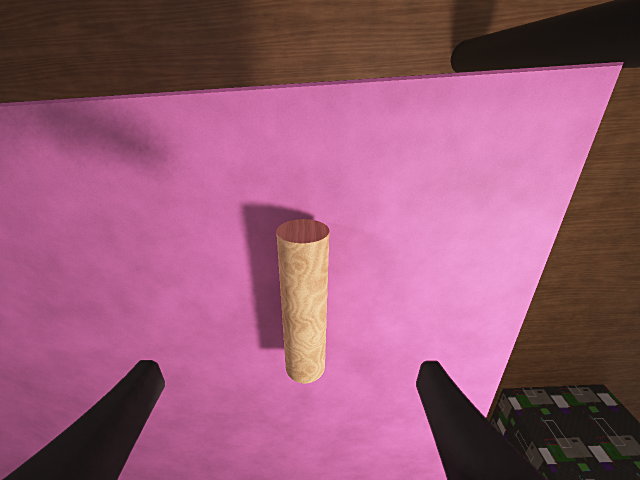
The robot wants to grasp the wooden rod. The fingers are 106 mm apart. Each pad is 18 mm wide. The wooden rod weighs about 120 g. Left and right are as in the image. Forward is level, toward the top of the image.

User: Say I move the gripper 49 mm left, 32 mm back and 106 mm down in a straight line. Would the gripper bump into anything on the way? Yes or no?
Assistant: Yes
